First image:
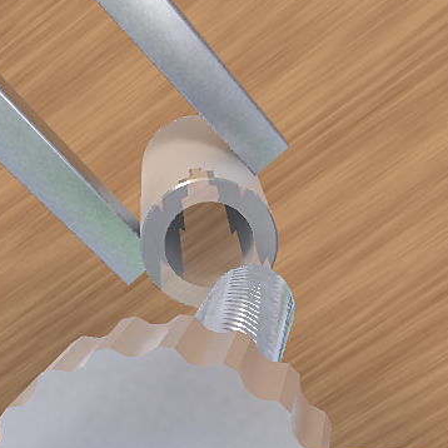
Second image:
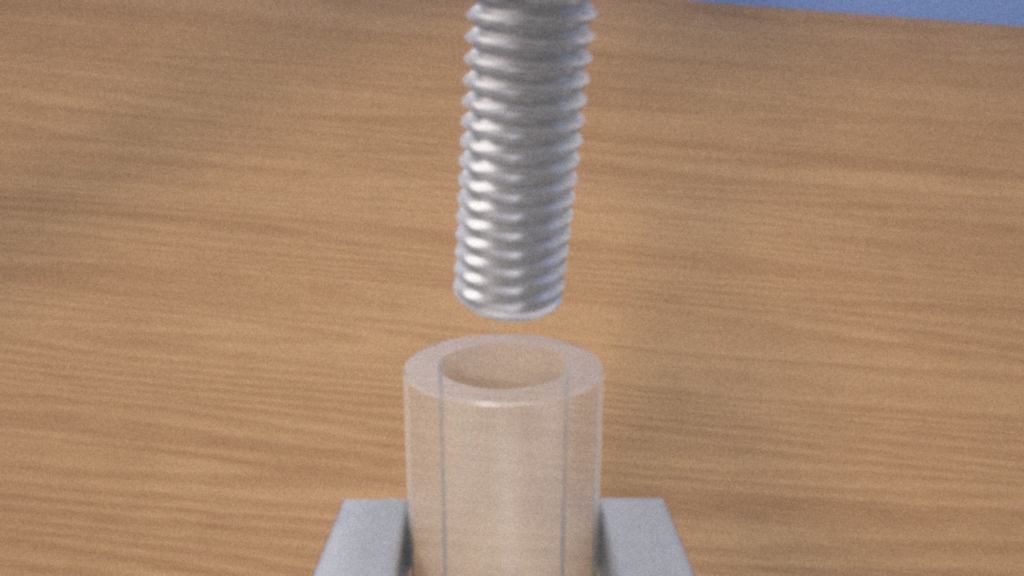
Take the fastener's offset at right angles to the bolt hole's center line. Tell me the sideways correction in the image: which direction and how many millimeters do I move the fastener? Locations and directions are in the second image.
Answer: Left, 1 mm
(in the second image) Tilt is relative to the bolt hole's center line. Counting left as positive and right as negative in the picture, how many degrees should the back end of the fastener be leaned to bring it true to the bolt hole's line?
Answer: 4°
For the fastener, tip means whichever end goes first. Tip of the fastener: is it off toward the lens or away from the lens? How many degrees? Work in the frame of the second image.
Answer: Away from the lens, 13°
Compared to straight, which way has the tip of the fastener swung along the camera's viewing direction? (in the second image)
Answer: Away from the camera
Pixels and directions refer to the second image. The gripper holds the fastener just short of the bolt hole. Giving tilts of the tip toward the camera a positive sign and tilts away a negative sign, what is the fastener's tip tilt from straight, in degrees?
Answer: -13°
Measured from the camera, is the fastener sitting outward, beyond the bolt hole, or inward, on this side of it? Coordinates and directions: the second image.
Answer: Outward
